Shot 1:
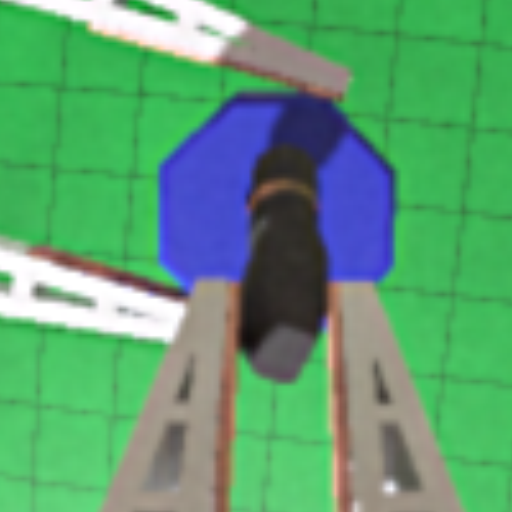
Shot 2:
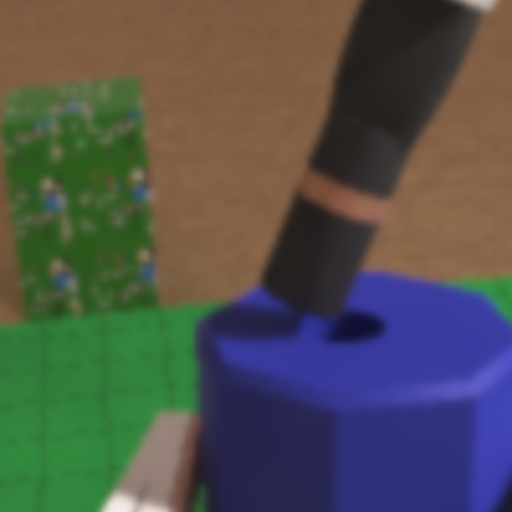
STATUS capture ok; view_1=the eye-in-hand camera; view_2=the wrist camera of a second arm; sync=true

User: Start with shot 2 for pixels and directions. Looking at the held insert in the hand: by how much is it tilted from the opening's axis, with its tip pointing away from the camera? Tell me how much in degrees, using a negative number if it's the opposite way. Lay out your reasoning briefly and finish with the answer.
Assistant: If it were straight, the held insert would be seen about 69° from end-on
It's seen about 75° from end-on
Its back end leans 75 - 69 = 6° away from the camera, so its tip points towards the camera
Final answer: -6
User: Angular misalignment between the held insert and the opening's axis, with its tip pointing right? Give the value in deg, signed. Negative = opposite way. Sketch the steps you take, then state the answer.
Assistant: Tip at [299, 299]
30 mm back along its center line: [414, 28]
If it were straight, that would be at [299, 8]
The difference has a component of 115.9 px right
At about 10.39 px/mm, that's 115.9 / 10.39 = 11.2 mm
Its back end leans asin(11.2 / 30) = 22° that way, so its tip points left
Final answer: -22
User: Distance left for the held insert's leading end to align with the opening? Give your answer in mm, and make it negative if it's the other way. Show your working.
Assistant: Tip at [299, 299], opening at [341, 325]
Gap along the axis ≈ 3.1 mm
Pushed straight in, it lands at [299, 327]
Its miss has a component of 41.7 px left
Scale that way ≈ 9.63 px/mm
Offset = 41.7 / 9.63 = 4.3 mm
Final answer: -4.3
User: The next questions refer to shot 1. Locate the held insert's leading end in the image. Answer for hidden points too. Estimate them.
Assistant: [284, 173]
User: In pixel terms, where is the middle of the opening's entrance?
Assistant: [279, 201]
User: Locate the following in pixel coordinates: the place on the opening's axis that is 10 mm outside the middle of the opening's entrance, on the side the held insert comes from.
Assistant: [279, 210]
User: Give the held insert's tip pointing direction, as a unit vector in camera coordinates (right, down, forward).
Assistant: [-0.01, -0.55, 0.83]
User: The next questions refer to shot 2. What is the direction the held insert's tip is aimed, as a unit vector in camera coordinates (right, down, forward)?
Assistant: [-0.38, 0.85, 0.35]
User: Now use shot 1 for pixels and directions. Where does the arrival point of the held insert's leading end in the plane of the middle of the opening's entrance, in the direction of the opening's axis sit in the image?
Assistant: [284, 171]
